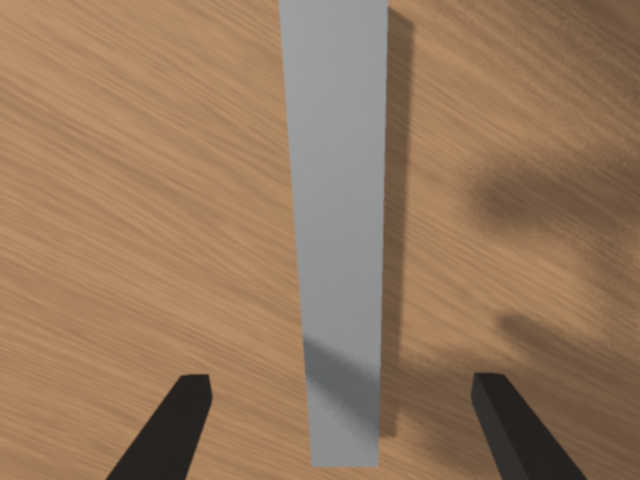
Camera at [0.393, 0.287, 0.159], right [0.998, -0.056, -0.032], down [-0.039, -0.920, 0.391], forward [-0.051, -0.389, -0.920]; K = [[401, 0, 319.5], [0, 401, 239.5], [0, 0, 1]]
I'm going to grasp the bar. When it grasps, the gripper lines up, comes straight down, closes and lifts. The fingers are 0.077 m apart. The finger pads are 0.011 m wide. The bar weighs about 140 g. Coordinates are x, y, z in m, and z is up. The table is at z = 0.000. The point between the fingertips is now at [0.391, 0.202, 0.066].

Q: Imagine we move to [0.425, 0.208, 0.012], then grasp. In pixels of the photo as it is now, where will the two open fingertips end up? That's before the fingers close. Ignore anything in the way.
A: [327, 276] and [518, 273]

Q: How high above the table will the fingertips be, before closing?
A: 0.012 m

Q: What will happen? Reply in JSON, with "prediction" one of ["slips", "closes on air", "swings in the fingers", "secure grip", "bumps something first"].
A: {"prediction": "bumps something first"}
